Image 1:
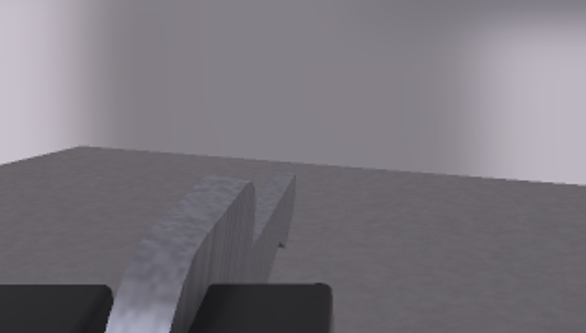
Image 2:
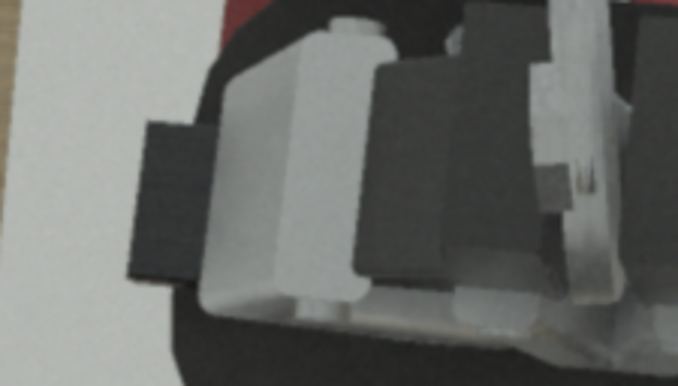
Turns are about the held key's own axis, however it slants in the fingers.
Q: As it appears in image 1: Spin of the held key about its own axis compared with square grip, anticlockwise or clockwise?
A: Clockwise
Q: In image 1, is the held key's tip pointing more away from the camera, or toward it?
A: Away
